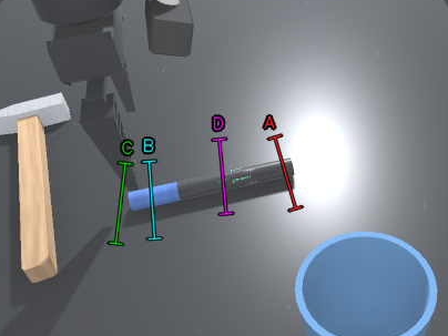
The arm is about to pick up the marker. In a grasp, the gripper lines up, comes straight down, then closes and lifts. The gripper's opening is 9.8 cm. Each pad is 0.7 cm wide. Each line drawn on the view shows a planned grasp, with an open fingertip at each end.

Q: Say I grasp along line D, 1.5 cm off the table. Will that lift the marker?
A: No
